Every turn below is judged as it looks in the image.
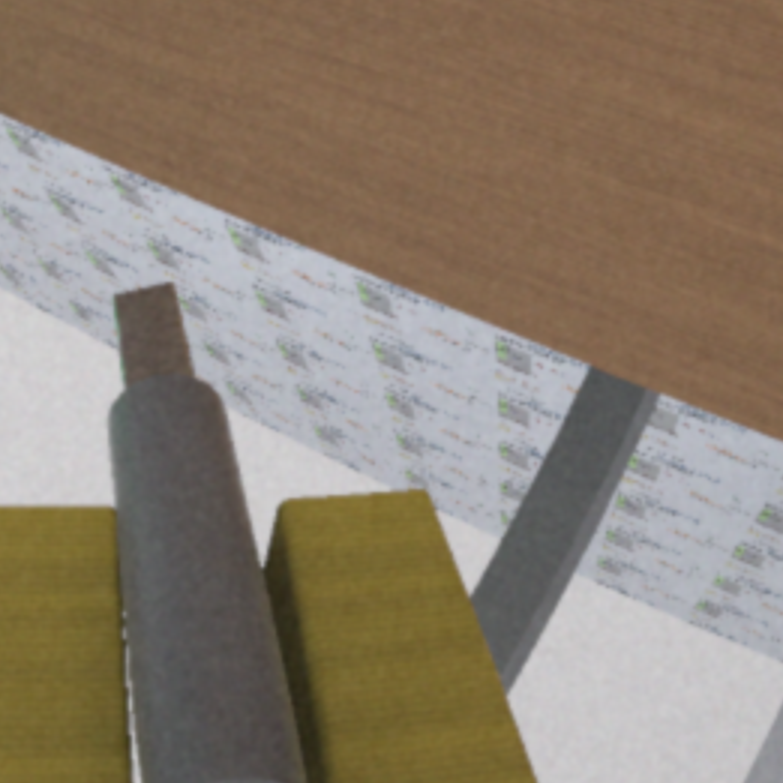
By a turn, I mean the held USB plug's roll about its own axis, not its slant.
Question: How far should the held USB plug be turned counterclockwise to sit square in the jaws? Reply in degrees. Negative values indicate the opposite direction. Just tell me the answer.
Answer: -14
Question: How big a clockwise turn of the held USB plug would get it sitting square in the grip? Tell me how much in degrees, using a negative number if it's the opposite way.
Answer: 14
